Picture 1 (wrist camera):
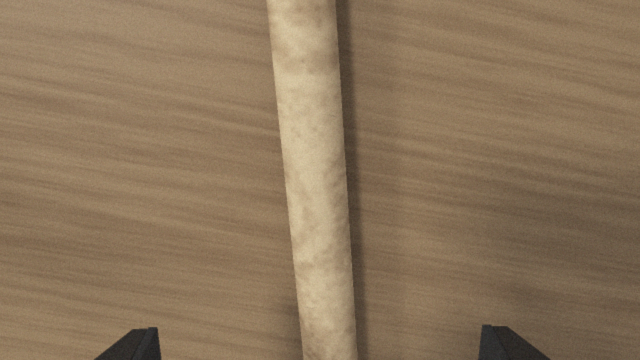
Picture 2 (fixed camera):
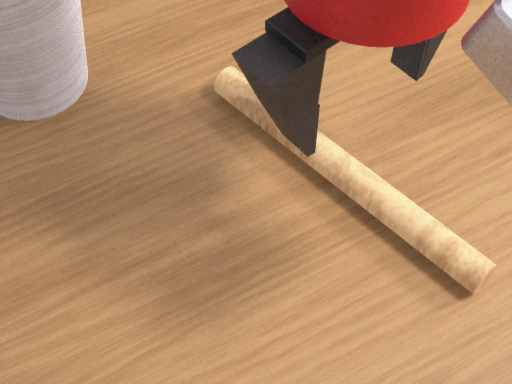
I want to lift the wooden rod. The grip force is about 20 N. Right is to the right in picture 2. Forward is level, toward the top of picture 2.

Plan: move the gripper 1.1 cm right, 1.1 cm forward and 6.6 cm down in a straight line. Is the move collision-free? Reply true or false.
false
